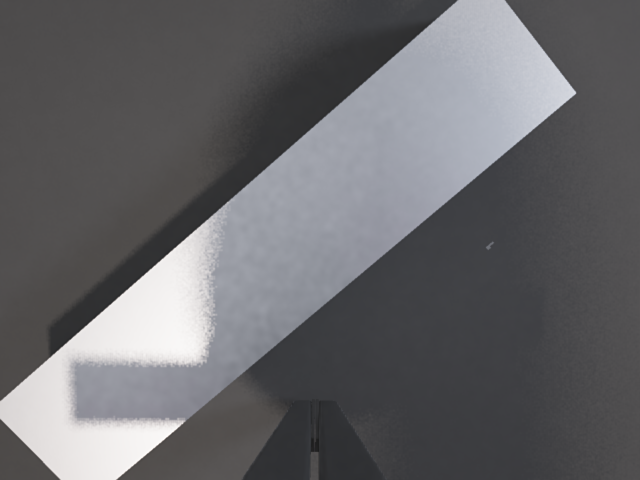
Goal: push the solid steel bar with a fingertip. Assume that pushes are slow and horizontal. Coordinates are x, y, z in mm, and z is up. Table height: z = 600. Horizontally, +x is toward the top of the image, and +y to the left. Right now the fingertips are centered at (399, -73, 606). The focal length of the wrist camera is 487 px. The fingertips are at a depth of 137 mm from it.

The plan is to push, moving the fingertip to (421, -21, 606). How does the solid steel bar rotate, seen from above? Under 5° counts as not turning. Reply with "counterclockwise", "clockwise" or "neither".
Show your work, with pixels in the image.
The push goes from (315, 405) to (128, 327).
In the image, it goes mostly left.
The center of mass is at (277, 249). Projected to the push's height, it's at (279, 245).
The push's line passes below the center of mass.
Pushing left, below the center of mass, turns it clockwise.
Answer: clockwise
